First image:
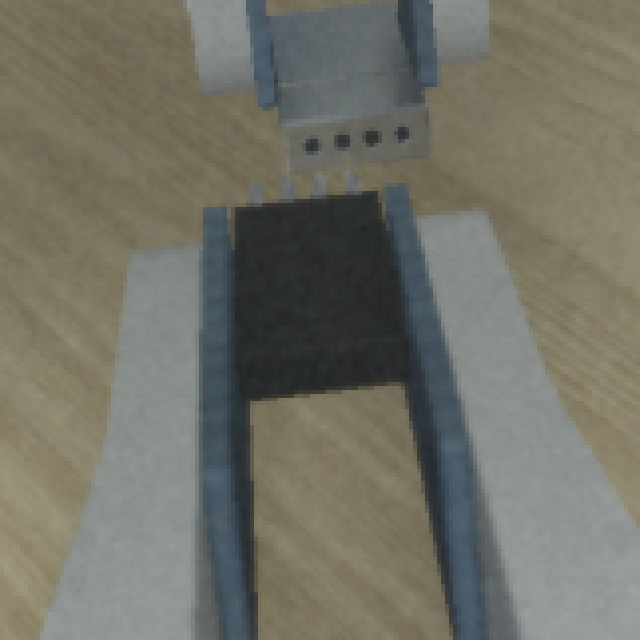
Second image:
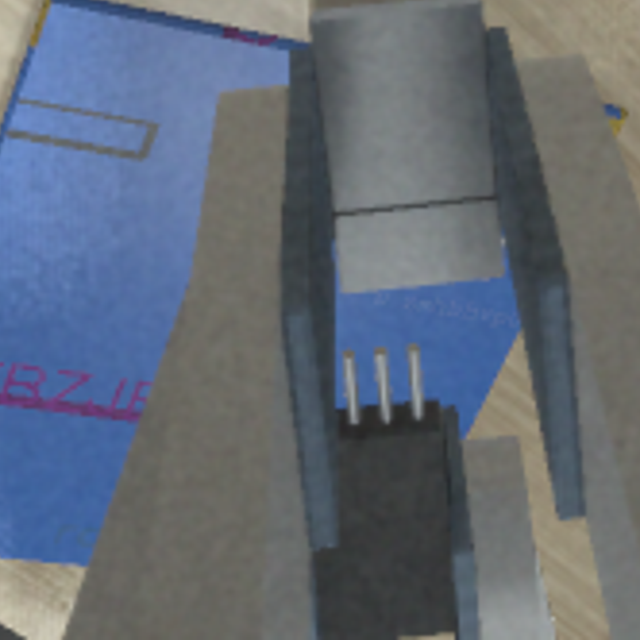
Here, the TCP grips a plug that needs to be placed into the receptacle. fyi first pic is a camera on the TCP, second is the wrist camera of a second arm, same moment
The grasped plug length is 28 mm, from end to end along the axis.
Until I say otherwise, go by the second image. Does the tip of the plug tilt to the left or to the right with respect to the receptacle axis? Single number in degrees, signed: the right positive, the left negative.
1.1
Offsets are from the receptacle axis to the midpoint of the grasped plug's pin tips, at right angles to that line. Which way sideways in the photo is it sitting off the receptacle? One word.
left
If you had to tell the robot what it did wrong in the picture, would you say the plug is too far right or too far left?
I'd say it's too far left.
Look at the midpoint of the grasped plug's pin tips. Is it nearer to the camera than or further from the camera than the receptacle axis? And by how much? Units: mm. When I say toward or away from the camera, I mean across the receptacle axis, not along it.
Nearer, 0.5 mm
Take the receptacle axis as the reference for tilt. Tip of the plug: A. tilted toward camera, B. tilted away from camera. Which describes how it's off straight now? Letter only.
B
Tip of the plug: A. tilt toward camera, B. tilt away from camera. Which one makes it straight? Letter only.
A
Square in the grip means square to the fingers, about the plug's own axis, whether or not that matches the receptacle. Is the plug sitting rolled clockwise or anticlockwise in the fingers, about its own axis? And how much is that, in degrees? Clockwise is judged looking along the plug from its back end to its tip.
0.0 degrees
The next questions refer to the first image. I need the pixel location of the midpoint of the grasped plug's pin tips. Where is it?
(302, 180)
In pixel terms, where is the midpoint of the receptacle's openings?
(357, 141)
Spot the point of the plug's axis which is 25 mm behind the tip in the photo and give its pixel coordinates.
(322, 349)
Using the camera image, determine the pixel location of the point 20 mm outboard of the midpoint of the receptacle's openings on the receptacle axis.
(386, 264)
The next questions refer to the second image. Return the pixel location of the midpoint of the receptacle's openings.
(421, 267)
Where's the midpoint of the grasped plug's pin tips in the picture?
(364, 352)
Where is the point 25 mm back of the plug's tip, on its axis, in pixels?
(387, 601)
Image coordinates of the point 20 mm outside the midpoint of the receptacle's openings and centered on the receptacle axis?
(441, 468)
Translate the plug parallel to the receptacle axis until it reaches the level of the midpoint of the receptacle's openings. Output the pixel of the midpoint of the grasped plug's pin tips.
(355, 280)
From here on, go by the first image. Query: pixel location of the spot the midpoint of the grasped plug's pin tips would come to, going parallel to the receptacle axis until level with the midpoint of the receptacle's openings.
(296, 142)
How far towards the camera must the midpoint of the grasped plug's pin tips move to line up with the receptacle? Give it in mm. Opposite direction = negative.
-1.0
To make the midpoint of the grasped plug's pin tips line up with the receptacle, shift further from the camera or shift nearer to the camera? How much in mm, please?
Further, 1.0 mm
